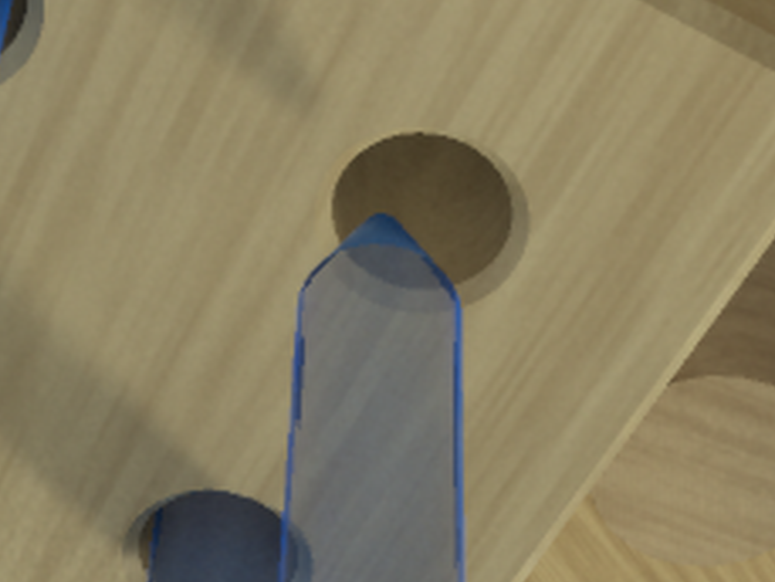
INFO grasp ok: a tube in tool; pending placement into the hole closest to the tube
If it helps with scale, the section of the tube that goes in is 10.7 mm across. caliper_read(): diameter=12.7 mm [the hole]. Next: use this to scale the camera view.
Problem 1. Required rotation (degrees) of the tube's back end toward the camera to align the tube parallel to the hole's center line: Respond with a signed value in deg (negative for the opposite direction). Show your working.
If it were straight, the tube would be seen about 33° from end-on
It's seen about 33° from end-on
Its back end leans 33 - 33 = 0°
Answer: 0

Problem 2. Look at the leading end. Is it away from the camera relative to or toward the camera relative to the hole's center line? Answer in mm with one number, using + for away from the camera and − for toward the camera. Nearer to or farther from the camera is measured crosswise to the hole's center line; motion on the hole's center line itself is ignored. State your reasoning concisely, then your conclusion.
Leading end at [381, 230], hole at [422, 223]
Gap along the axis ≈ 4.4 mm
Pushed straight in, it lands at [382, 194]
Its miss has a component of 27.0 px toward the camera
Scale that way ≈ 12.52 px/mm
Offset = 27.0 / 12.52 = 2.2 mm
Answer: -2.2

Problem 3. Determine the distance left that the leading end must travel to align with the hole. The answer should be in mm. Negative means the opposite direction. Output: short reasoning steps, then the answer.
Leading end at [381, 230], hole at [422, 223]
Gap along the axis ≈ 4.4 mm
Pushed straight in, it lands at [382, 194]
Its miss has a component of 39.9 px left
Scale that way ≈ 14.43 px/mm
Offset = 39.9 / 14.43 = 2.8 mm
Answer: -2.8

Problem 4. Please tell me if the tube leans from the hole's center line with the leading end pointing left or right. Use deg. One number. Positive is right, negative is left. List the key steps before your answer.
Leading end at [381, 230]
30 mm back along its center line: [374, 518]
If it were straight, that would be at [374, 518]
The difference has a component of 0.0 px left
At about 16.92 px/mm, that's 0.0 / 16.92 = 0.0 mm
Its back end leans asin(0.0 / 30) = 0° that way
Answer: 0

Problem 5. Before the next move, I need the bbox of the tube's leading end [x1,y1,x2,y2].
[362, 213, 401, 247]

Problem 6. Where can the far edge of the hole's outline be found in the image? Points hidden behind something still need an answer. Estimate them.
[420, 299]

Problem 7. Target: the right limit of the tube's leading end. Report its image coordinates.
[401, 231]

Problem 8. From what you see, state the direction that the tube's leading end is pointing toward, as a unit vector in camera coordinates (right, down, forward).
[-0.05, -0.75, 0.66]
